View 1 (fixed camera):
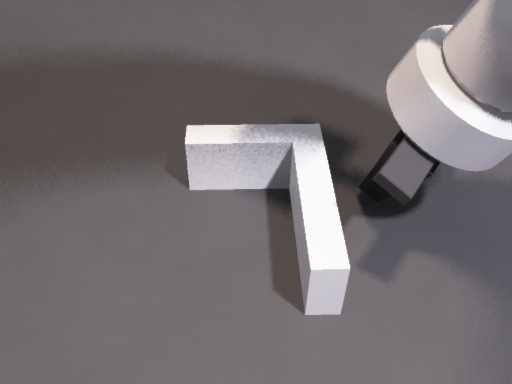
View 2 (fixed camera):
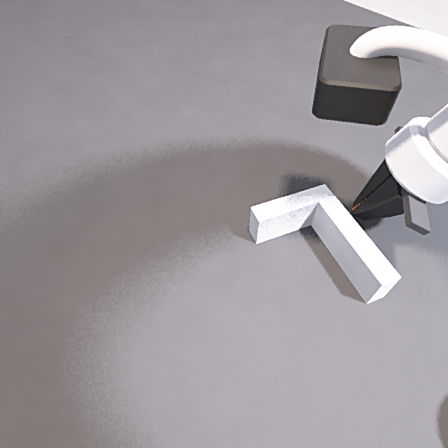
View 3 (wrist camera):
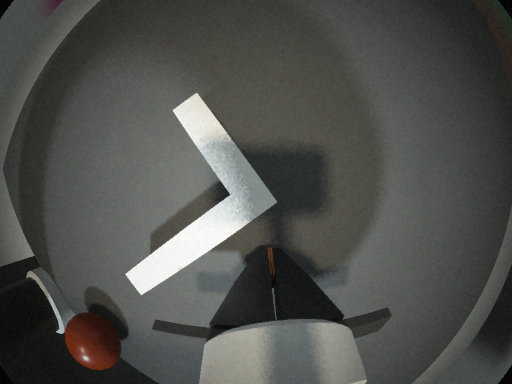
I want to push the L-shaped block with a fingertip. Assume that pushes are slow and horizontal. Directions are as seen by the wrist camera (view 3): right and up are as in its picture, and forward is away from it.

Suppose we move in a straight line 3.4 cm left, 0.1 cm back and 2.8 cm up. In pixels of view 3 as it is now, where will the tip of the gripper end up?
[214, 211]

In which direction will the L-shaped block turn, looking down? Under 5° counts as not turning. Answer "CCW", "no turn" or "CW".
no turn
